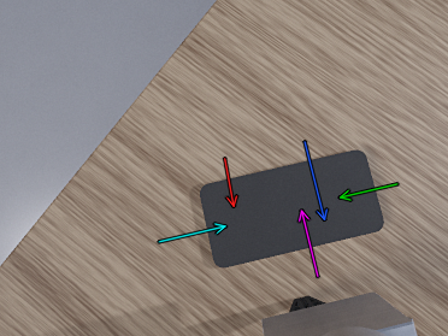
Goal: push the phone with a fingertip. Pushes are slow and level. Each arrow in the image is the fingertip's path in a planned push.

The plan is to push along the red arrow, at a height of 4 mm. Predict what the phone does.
It slides, and turns counterclockwise by about 15° (seen from above).
